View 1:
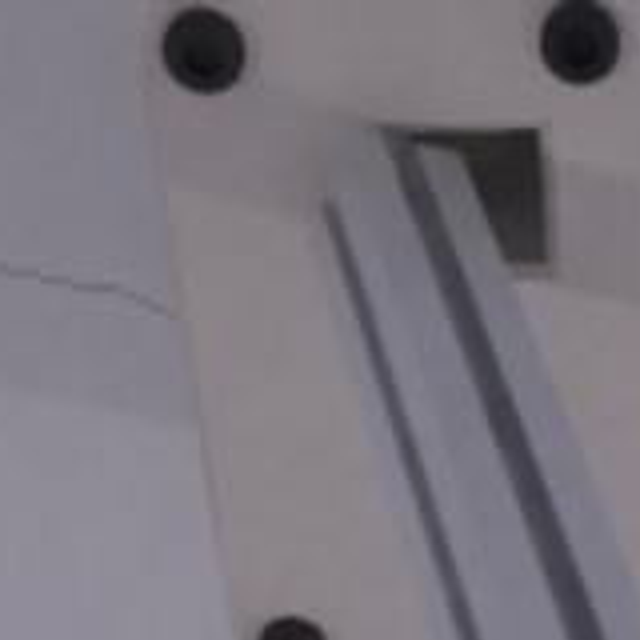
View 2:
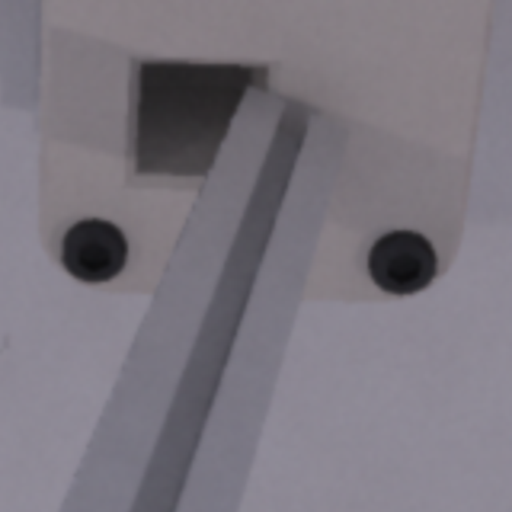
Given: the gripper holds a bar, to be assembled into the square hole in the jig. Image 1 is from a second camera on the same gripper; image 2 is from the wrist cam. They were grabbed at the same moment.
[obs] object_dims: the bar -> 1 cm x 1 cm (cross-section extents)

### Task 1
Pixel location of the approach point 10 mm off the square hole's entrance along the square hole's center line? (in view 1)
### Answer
(470, 259)

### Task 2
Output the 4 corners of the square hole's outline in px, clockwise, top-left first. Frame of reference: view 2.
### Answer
(140, 66), (269, 70), (260, 183), (135, 178)

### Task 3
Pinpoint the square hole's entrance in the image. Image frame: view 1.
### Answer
(472, 204)

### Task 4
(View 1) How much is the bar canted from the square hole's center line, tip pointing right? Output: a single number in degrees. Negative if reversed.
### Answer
-12

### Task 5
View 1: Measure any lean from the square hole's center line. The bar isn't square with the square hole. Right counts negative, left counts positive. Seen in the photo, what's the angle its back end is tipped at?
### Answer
-12°

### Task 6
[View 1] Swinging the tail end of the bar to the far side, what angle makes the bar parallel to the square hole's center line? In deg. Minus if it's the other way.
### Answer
-2

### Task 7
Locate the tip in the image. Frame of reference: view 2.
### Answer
(277, 153)

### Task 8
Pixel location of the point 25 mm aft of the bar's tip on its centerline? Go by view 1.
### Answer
(442, 362)

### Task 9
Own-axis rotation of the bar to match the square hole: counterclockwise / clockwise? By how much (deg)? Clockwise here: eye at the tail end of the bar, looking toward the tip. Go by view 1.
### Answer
19 degrees counterclockwise

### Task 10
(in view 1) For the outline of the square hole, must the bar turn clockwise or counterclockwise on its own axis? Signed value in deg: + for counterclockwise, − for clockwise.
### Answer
19

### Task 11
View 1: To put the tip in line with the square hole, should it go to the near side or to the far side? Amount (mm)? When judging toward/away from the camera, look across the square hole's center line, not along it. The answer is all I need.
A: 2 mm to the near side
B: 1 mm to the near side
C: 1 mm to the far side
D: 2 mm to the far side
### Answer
C

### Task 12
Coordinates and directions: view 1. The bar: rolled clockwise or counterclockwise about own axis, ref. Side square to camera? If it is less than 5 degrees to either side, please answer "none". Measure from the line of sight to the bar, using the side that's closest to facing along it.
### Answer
Clockwise

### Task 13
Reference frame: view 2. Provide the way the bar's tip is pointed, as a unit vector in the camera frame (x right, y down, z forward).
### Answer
[0.28, -0.42, 0.86]

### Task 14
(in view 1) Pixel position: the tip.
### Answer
(383, 197)

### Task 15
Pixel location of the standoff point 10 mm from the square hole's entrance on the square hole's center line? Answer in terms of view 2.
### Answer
(204, 177)

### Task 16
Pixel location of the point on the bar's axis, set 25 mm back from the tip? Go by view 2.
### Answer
(232, 273)

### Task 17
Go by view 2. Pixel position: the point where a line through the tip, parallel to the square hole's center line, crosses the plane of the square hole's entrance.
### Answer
(275, 144)

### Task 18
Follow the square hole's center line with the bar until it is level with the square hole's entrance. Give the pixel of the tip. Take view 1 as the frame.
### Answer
(384, 187)

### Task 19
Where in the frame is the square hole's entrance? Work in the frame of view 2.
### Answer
(201, 125)

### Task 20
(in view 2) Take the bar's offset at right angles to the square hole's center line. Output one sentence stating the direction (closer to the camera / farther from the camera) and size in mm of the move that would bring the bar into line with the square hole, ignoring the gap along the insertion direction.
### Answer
Move it 3 mm closer to the camera.
